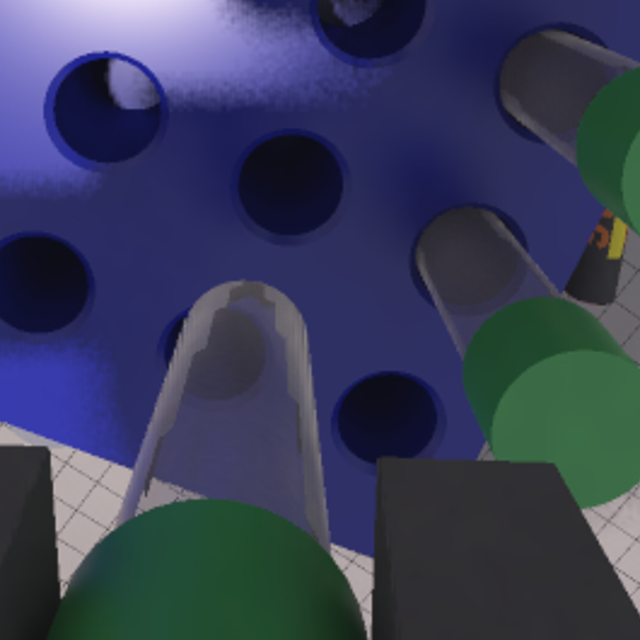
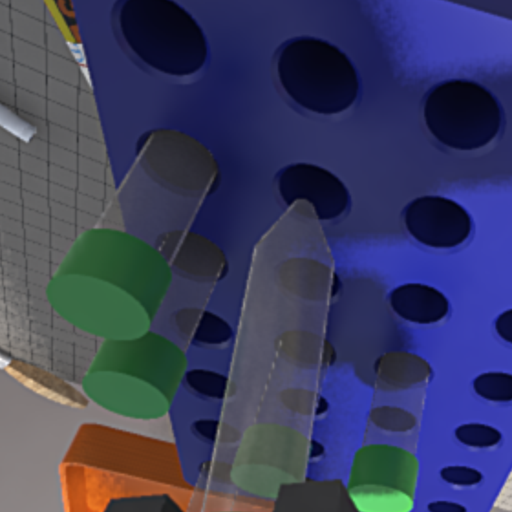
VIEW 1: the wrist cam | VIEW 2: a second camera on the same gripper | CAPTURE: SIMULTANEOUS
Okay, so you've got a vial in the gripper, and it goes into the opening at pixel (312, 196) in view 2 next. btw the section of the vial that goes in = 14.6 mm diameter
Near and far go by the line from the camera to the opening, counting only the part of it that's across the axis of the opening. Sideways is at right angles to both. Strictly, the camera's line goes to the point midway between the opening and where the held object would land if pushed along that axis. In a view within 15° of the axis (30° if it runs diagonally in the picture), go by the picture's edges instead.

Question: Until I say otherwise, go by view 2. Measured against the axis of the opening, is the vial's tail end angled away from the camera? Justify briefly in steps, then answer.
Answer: Tip at (303, 205)
50 mm back along its center line: (264, 438)
If it were straight, that would be at (228, 413)
The difference has a component of 17.3 px away from the camera
At about 3.13 px/mm, that's 17.3 / 3.13 = 5.5 mm
Its tail end leans asin(5.5 / 50) = 6° that way, so its tip points towards the camera
Final answer: Yes
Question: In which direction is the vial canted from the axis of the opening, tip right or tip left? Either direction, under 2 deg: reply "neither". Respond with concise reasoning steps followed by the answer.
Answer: Tip at (303, 205)
50 mm back along its center line: (264, 438)
If it were straight, that would be at (228, 413)
The difference has a component of 43.5 px right
At about 6.56 px/mm, that's 43.5 / 6.56 = 6.6 mm
Its tail end leans asin(6.6 / 50) = 8° that way, so its tip points left
Final answer: Left
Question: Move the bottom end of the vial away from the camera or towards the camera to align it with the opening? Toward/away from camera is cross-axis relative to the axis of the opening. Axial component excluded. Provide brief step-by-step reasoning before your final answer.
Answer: View 2: tip at (303, 205), opening at (312, 196)
View 1: tip at (247, 310), opening at (291, 188)
Let g be the gap along the axis, d the offset away from view 2's camera, and s the offset to the right in view 2
s ≈ -1.0 mm
In view 2 it looks 2.3 mm out along the axis: 0.67 g + 0.74 d = 2.3
In view 1 it looks 14.3 mm out along the axis: 0.32 g - 0.66 d - 0.68 s = 14.3
Solving: g = 17.1 mm, d = -12.4 mm
Final answer: Away
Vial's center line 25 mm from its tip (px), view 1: (239, 383)
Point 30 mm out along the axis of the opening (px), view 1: (306, 273)
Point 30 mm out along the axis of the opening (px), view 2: (277, 292)
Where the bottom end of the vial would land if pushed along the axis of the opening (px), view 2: (322, 153)
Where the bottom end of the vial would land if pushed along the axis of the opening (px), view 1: (246, 257)
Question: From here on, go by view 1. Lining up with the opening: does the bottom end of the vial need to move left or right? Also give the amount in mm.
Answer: 7.4 mm right
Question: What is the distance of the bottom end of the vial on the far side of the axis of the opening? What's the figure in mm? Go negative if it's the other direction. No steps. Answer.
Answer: 10.0
